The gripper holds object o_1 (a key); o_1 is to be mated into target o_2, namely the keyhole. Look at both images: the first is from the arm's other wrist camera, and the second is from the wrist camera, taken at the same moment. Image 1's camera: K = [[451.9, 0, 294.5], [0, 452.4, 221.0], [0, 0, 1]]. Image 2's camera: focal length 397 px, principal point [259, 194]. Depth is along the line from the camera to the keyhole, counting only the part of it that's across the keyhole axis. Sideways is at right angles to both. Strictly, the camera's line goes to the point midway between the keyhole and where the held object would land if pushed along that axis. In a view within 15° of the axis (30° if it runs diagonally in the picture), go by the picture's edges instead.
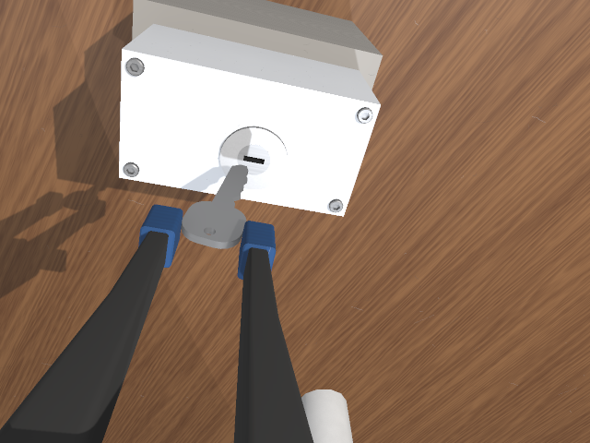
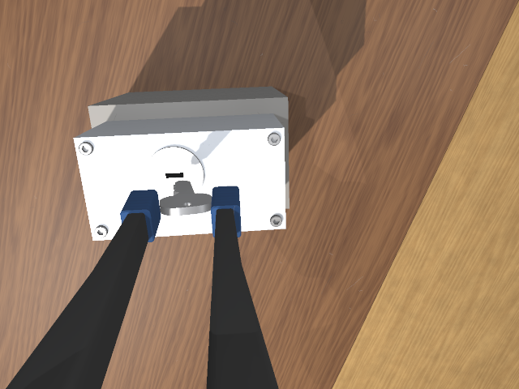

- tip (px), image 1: [243, 167]
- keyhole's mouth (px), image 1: [253, 159]
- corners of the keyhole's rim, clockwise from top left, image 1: [244, 155], [264, 159], [263, 164], [243, 160]
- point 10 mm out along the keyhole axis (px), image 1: [253, 170]
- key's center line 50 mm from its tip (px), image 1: [206, 239]
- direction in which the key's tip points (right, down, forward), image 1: [0.15, -0.57, 0.81]
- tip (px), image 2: [180, 182]
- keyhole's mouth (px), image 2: [174, 175]
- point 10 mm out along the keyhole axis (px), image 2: [171, 181]
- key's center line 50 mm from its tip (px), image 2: [188, 209]
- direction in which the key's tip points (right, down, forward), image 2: [-0.24, -0.23, 0.94]
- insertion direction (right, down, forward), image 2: [-0.07, -0.32, 0.94]
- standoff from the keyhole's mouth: 11 mm
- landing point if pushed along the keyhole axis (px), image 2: [183, 176]
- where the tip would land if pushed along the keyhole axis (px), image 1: [244, 156]
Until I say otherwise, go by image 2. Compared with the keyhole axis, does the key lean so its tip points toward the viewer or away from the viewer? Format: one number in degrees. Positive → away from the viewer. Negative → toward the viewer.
9
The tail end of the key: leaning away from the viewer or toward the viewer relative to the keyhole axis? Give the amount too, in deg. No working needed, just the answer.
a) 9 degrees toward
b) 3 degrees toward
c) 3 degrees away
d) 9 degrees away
a
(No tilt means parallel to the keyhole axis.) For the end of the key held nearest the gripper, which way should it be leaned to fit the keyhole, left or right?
left
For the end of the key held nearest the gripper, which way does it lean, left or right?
right
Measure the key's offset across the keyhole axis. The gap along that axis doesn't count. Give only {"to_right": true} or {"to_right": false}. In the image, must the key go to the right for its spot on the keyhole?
{"to_right": false}
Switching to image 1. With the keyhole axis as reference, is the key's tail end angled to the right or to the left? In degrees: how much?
left, 11 degrees
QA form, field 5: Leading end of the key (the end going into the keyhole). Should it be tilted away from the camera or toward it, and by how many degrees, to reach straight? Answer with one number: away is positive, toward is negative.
4°
